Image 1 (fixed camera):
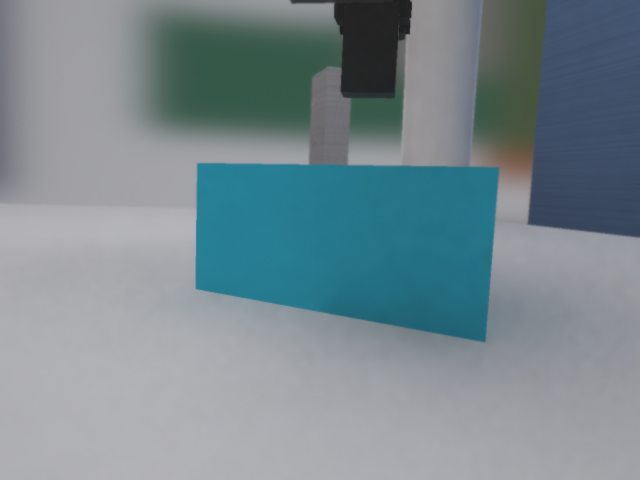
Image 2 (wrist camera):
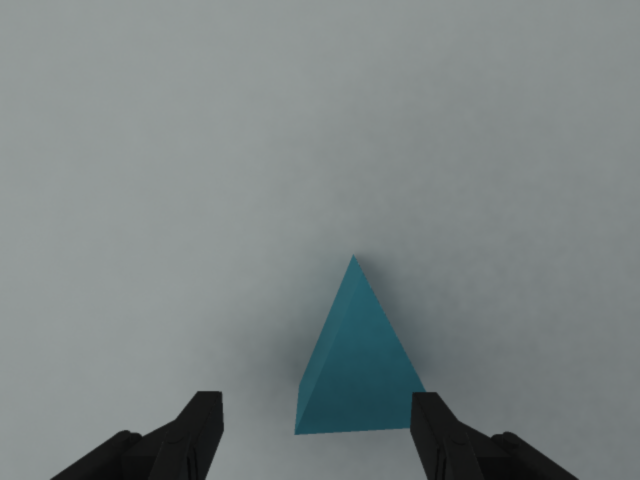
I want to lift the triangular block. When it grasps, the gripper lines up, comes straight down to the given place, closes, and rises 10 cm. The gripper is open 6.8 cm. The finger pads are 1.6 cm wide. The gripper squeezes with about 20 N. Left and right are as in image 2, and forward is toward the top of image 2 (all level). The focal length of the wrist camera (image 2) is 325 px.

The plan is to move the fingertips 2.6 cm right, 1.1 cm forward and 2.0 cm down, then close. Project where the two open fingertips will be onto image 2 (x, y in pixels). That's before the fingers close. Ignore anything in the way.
(298, 353) and (460, 354)

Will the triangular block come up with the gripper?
No
